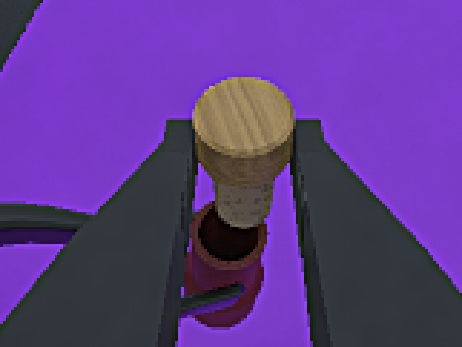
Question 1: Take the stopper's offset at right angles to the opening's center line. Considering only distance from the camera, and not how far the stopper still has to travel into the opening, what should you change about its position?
Move it closer to the camera
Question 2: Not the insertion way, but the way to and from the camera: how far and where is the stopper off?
6 mm too far from the camera
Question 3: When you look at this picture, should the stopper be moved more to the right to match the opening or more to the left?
left
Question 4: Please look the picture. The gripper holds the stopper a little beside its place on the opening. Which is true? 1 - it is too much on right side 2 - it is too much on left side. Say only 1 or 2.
1
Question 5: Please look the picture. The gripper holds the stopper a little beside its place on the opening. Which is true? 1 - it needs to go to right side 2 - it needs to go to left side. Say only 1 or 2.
2
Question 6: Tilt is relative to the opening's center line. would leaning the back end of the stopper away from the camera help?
no
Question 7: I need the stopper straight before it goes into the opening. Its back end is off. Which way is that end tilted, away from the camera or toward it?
Away from the camera.
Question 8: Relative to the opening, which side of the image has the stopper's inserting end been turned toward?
Right
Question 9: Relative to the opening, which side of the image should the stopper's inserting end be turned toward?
Left
